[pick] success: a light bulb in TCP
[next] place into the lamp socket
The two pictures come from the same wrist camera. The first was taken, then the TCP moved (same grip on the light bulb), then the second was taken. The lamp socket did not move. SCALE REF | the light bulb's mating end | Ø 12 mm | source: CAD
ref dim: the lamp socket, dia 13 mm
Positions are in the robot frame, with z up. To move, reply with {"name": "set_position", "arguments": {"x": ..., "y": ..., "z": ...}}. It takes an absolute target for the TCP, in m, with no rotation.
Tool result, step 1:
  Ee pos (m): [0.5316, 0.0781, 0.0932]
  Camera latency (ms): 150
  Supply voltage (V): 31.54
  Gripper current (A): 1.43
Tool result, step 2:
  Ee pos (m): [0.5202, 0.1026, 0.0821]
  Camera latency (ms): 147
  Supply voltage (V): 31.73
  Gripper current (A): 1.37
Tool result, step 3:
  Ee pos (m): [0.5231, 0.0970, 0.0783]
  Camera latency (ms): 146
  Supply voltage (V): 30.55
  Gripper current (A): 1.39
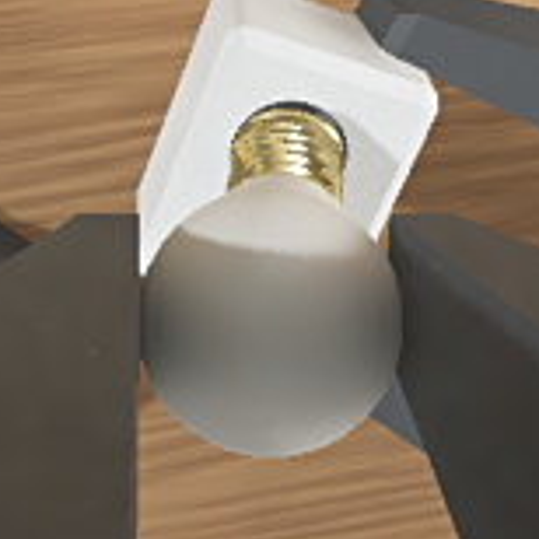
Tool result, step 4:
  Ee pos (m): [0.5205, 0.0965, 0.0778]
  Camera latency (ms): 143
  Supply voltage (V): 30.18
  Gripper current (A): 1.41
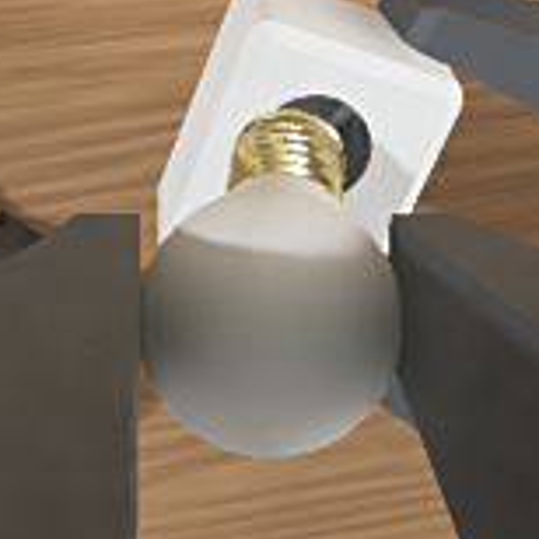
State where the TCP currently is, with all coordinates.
[0.5205, 0.0965, 0.0778]
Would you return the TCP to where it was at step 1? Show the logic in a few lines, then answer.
Now at [0.5205, 0.0965, 0.0778]
Move by [0.0111, -0.0184, 0.0154]
x: 0.5205 + 0.0111 = 0.5316
y: 0.0965 - 0.0184 = 0.0781
z: 0.0778 + 0.0154 = 0.0932
Answer: {"name": "set_position", "arguments": {"x": 0.5316, "y": 0.0781, "z": 0.0932}}
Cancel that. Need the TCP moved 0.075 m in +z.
{"name": "set_position", "arguments": {"x": 0.5205, "y": 0.0965, "z": 0.1528}}
